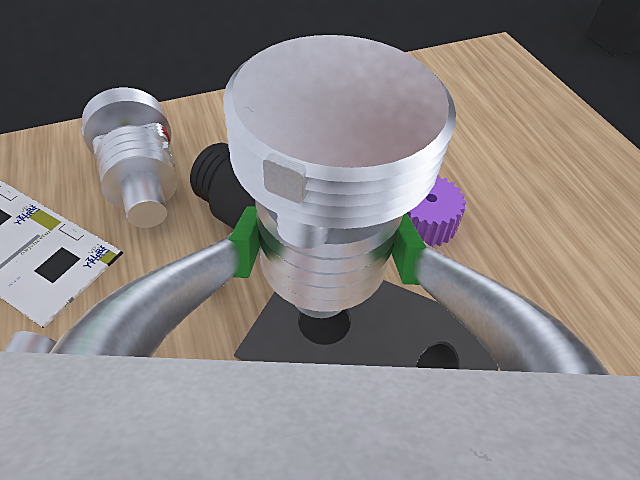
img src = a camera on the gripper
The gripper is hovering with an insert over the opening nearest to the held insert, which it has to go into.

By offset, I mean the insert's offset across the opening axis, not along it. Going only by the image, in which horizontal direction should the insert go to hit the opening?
Rightward
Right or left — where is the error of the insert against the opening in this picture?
Left
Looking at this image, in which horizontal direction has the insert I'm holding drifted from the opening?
To the left.
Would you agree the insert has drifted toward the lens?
Yes
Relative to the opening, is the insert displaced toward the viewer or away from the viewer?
Toward the viewer
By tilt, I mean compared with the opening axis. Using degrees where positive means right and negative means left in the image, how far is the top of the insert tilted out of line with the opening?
3°
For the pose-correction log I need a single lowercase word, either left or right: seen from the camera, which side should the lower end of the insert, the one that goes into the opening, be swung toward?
right
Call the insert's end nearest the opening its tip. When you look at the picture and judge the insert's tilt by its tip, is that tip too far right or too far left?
The tip is too far left.
